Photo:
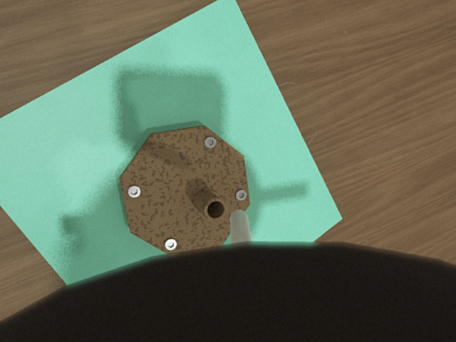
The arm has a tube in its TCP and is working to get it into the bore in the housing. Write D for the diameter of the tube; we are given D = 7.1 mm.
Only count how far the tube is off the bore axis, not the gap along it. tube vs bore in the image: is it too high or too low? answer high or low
high
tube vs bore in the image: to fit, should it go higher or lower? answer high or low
low
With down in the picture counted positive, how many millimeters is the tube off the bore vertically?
-5 mm
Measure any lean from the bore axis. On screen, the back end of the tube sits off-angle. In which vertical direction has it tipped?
Down
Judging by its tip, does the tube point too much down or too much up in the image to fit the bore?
up
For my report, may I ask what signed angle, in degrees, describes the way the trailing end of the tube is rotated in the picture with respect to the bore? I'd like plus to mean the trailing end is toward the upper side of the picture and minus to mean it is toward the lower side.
-2°
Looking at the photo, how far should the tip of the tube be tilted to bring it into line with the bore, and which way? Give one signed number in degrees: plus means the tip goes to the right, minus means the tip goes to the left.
-20°
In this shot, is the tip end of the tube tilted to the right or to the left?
It's tilted to the right.
